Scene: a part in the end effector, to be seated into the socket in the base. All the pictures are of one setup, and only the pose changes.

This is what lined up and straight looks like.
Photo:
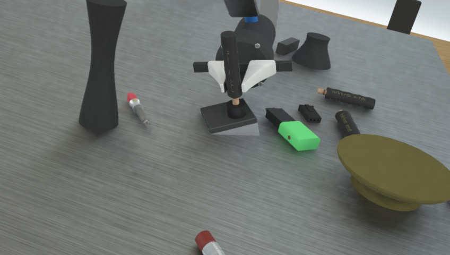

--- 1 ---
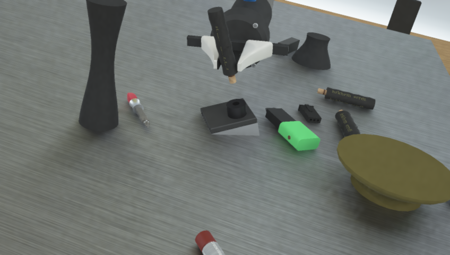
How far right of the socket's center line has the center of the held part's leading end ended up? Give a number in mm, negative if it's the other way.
-0.4

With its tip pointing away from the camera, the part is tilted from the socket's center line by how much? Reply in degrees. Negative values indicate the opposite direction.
-2.4

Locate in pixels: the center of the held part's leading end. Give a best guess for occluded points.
(233, 82)

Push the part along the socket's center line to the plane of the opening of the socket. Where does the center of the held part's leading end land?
(235, 102)

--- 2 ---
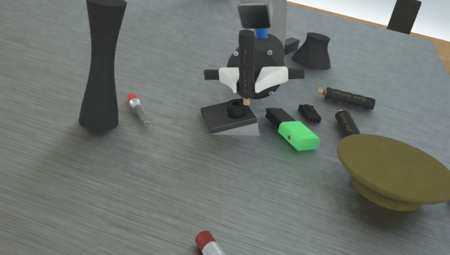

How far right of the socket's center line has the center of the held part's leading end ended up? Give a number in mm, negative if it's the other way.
9.9

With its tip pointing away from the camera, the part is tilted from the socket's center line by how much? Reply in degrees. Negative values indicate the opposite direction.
-0.1

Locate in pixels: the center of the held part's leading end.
(246, 103)

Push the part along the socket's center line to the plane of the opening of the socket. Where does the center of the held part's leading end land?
(246, 105)

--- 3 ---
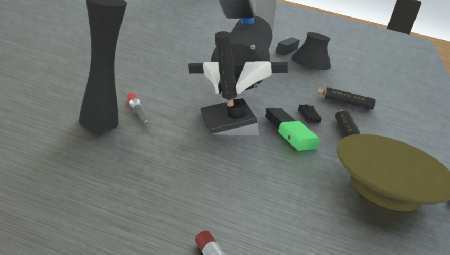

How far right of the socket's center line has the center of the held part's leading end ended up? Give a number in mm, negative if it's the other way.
-5.3

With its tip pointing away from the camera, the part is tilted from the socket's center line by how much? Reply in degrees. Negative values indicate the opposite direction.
-1.3

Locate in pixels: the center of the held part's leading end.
(230, 104)

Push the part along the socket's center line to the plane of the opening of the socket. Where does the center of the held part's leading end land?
(230, 105)

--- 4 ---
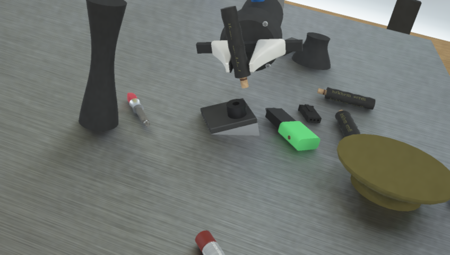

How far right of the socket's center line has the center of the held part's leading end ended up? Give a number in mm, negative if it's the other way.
10.1

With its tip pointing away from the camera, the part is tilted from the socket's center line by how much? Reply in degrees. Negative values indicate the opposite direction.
-14.1

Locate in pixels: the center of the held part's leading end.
(245, 87)

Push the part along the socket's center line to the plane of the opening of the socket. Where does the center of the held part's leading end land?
(247, 113)

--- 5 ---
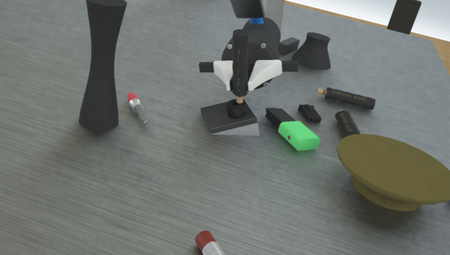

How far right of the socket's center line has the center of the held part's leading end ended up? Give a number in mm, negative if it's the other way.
3.7

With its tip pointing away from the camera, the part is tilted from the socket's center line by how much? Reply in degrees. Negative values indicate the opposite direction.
1.7

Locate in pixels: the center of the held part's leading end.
(239, 101)

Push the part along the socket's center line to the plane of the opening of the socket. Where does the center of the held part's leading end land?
(239, 102)

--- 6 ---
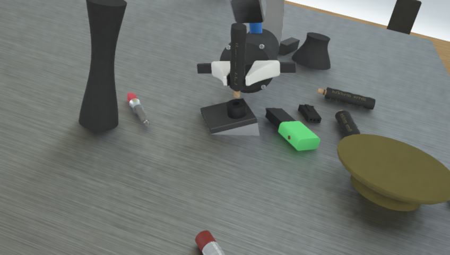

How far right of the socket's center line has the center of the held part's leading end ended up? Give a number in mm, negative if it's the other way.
1.6

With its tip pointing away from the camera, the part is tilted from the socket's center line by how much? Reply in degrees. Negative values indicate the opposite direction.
2.0

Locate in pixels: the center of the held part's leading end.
(236, 96)

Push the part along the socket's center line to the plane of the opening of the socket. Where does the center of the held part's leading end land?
(237, 102)

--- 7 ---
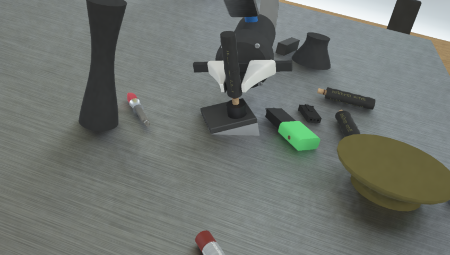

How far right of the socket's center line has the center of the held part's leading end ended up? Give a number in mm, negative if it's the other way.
0.0

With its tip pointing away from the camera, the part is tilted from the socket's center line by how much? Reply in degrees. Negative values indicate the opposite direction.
-0.1

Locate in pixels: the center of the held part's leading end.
(235, 103)

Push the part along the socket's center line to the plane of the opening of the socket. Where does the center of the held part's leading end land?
(235, 103)
